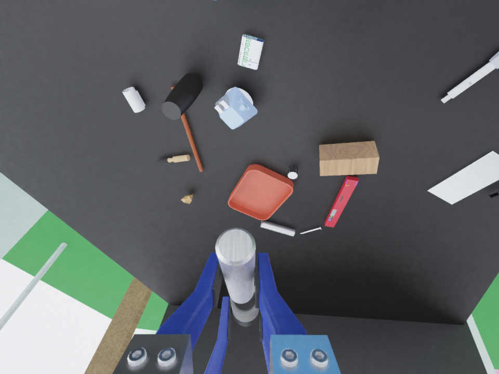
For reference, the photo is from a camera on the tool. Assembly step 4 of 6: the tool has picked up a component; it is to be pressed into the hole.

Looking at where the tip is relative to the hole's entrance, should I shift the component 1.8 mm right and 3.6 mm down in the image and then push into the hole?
No. That move goes the wrong way. Swing the component's back end 4° up in the image, pivoting on its tip. Shift the component 1.8 mm right and 3.6 mm up in the image. Then slide it straight in.
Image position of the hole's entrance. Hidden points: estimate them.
(245, 297)
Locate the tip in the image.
(241, 290)
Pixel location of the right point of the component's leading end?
(251, 290)
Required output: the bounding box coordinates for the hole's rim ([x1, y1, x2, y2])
[234, 286, 256, 309]
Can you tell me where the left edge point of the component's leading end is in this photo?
(231, 290)
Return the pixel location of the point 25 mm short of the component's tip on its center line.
(240, 280)
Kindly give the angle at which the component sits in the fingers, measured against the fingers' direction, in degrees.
50
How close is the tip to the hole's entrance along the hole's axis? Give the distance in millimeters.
Can't tell exactly from this far: about 21 to 42 mm. A closer look would settle it.
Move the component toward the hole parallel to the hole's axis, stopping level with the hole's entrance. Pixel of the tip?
(242, 302)
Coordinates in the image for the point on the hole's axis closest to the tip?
(244, 284)
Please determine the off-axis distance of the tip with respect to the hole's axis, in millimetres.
4.0
